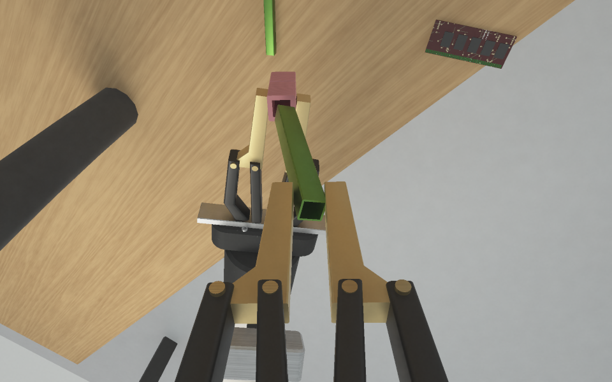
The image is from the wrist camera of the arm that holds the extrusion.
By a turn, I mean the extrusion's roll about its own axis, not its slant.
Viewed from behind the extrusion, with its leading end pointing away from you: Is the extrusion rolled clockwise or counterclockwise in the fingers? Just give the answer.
Clockwise
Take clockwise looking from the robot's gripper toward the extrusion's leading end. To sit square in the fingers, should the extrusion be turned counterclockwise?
Yes
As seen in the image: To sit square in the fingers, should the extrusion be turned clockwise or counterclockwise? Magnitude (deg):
Counterclockwise, 14 degrees
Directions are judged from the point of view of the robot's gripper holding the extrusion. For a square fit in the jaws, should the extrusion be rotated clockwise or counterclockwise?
Counterclockwise
